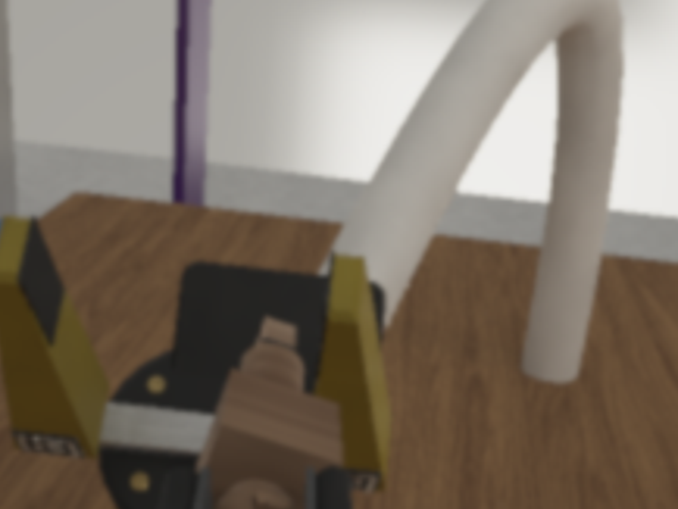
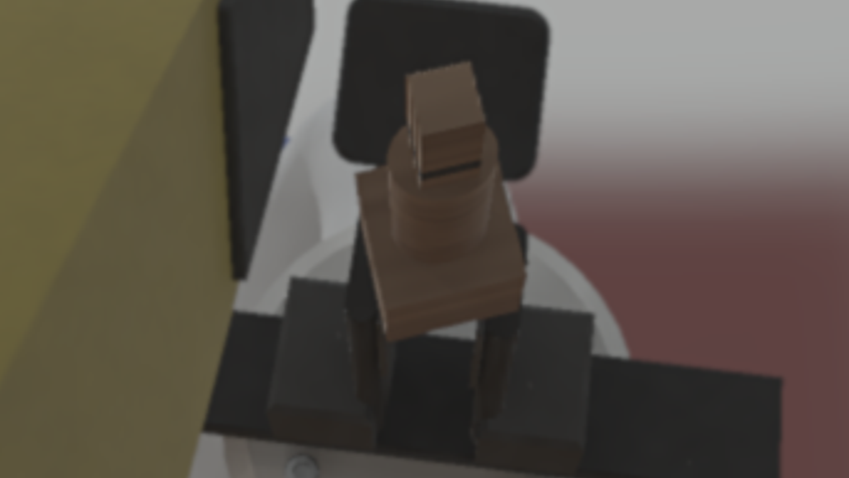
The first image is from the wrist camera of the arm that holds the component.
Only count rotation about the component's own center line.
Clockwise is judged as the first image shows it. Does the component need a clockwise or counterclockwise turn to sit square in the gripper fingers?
Counterclockwise

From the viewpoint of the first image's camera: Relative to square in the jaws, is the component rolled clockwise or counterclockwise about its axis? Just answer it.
Clockwise

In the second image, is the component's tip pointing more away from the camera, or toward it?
Toward
